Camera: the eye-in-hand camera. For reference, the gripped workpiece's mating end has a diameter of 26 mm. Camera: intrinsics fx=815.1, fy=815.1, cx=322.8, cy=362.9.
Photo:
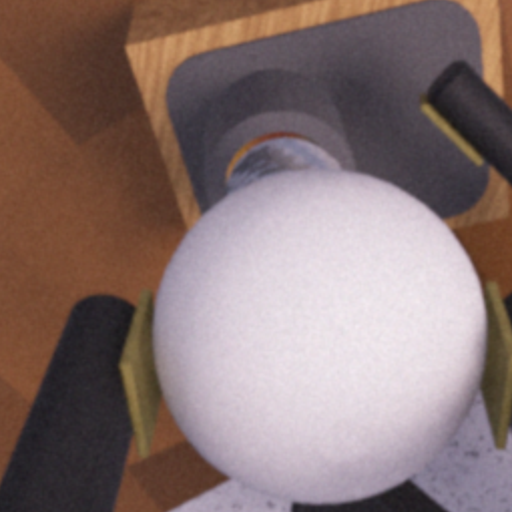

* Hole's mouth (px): (281, 184)
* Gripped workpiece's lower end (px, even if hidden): (285, 194)

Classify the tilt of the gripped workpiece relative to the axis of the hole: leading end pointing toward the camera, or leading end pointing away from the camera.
Away

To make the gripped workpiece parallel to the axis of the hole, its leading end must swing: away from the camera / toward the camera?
Toward
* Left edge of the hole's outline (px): (227, 193)
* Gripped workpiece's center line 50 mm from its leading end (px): (314, 315)

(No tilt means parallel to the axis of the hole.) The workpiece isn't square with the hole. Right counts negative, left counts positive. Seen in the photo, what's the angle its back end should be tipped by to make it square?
2°

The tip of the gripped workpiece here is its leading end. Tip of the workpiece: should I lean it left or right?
Right.
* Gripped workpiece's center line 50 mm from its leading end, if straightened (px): (308, 336)

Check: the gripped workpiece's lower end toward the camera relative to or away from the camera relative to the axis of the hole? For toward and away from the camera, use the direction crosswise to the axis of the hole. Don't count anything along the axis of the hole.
Toward

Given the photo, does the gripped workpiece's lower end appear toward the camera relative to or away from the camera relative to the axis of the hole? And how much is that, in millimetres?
Toward, 11 mm
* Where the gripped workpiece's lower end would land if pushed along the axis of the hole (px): (276, 143)
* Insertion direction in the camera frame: [-0.11, -0.62, 0.78]
